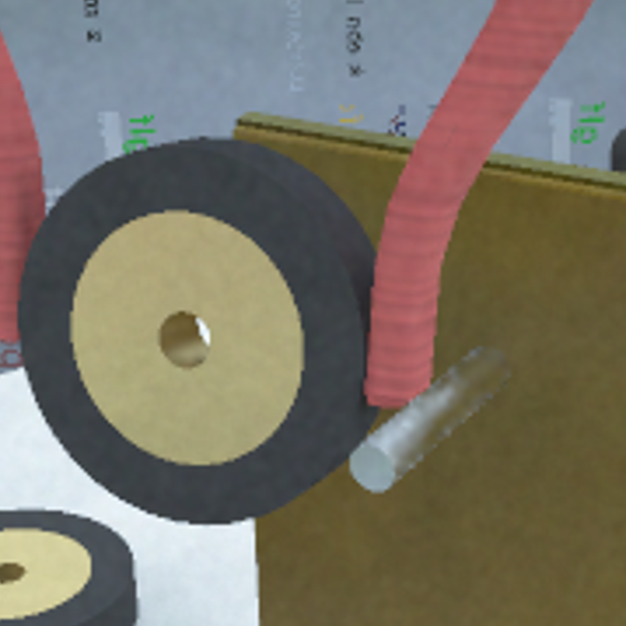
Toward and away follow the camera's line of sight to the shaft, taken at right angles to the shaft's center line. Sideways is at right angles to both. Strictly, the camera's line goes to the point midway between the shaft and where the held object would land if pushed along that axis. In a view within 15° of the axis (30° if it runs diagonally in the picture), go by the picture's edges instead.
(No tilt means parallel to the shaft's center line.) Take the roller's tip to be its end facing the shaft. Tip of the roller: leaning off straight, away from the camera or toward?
Away
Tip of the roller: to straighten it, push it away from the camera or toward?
Toward
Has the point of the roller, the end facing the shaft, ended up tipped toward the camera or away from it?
Away from it
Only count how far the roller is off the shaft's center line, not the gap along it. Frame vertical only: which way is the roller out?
Toward the top
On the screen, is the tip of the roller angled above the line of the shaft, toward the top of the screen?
No
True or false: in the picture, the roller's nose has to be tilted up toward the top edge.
True
